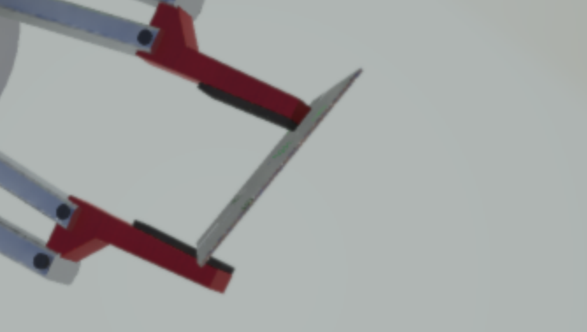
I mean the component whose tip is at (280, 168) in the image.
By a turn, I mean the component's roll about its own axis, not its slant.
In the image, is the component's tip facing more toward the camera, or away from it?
toward
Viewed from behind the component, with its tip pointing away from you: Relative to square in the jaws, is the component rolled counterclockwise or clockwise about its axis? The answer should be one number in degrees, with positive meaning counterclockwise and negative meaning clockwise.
14.0
